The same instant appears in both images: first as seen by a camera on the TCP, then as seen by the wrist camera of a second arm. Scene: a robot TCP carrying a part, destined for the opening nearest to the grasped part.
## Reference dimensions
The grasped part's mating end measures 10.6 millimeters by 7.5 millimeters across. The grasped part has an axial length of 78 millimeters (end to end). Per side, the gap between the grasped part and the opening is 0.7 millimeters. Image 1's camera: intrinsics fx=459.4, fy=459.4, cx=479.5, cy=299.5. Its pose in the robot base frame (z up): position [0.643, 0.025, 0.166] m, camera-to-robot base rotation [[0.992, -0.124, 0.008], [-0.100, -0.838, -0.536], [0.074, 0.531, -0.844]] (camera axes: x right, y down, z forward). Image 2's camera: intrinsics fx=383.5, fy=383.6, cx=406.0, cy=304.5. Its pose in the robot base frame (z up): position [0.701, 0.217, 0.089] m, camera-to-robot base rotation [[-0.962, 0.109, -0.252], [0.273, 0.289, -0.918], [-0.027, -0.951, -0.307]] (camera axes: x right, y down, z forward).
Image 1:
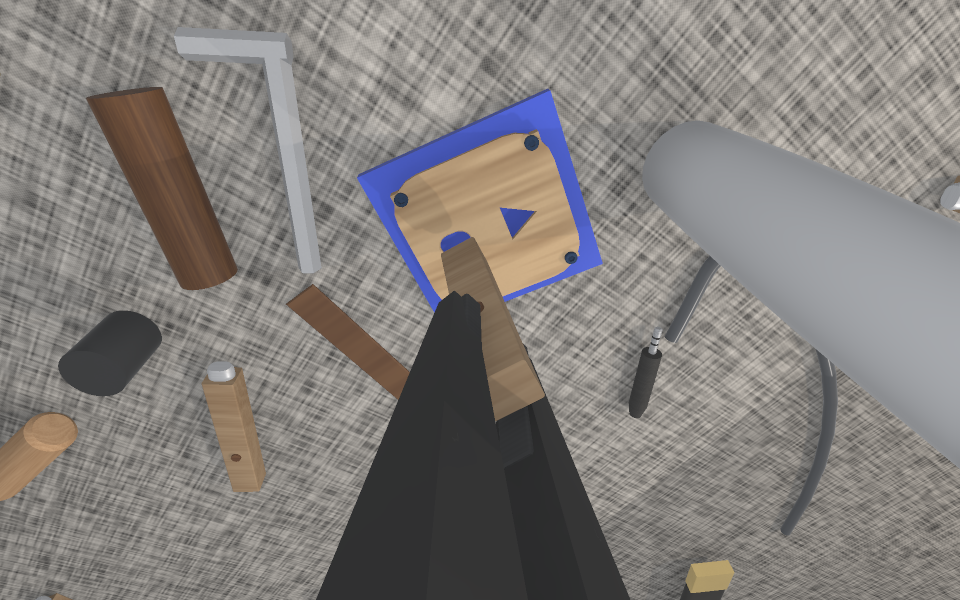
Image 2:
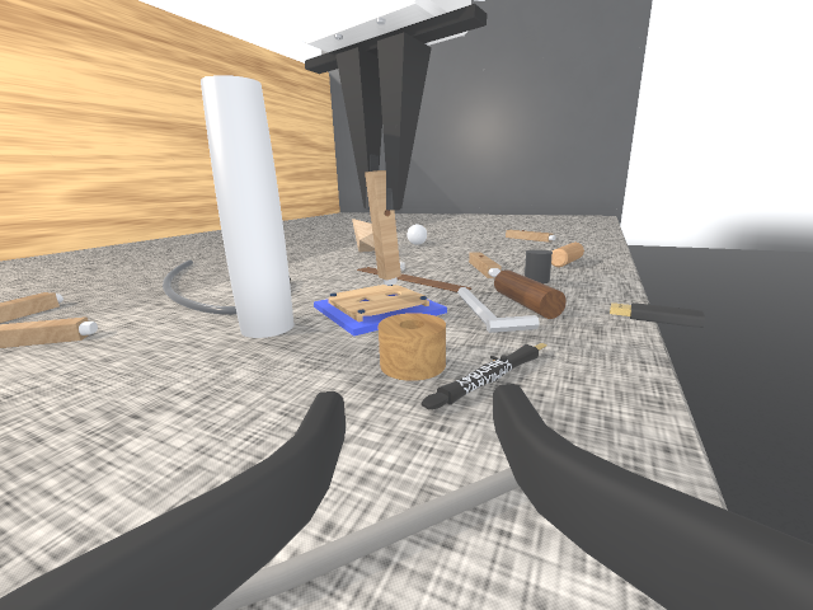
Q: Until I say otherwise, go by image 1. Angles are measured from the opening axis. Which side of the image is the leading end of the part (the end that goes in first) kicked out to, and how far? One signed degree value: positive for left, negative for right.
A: 5°

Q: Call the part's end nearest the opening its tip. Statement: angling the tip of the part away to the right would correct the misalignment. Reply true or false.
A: true

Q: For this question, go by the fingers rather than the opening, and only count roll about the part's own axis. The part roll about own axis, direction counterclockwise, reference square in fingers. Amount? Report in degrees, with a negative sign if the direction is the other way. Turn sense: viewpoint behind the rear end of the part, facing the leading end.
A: -15

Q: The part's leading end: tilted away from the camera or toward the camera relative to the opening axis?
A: Away

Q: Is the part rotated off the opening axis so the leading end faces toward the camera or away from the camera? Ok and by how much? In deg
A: Away, 4 degrees
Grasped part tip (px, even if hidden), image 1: (462, 252)
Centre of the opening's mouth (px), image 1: (456, 244)
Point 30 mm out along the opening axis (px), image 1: (459, 285)
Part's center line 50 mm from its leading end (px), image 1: (485, 324)
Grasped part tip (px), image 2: (390, 283)
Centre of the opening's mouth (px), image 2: (393, 293)
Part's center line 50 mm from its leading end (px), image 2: (382, 214)
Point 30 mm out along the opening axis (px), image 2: (392, 253)
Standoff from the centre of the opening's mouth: 8 mm
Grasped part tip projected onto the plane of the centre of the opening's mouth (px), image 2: (391, 294)
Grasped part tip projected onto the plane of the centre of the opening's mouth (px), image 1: (461, 243)

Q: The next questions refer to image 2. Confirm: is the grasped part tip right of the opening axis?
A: No

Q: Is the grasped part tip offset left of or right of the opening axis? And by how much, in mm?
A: Left, 2 mm
